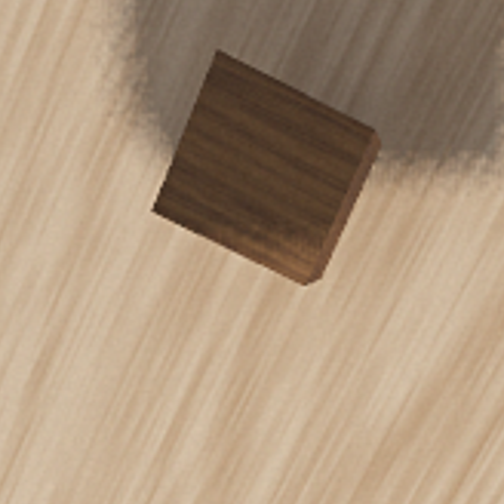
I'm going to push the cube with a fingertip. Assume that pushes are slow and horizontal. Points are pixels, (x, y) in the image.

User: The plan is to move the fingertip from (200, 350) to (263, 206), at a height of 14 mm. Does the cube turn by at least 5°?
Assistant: No.
